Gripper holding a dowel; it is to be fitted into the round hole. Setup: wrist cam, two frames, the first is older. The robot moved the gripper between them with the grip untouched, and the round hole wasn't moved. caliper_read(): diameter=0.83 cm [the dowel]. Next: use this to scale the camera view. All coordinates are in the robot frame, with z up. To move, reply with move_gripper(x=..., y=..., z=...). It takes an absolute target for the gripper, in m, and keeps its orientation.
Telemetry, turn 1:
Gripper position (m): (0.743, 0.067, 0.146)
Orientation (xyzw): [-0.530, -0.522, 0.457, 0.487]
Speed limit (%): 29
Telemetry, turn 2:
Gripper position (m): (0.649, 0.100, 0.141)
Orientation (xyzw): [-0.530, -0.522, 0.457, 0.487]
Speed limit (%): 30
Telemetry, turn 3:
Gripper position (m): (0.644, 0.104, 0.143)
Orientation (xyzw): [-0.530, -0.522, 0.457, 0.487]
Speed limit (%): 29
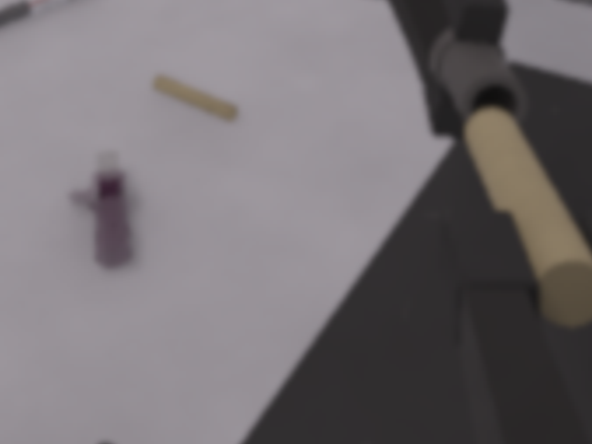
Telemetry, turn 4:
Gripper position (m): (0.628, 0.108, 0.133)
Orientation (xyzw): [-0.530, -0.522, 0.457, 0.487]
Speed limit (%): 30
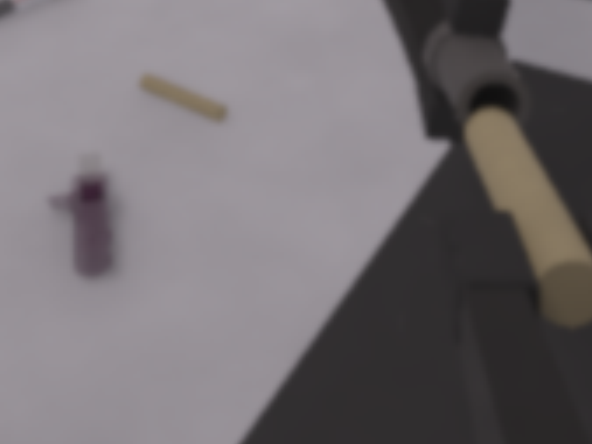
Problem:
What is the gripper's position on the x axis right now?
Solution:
0.628 m
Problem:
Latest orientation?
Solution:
[-0.530, -0.522, 0.457, 0.487]
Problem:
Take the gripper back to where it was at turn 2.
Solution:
move_gripper(x=0.649, y=0.100, z=0.141)
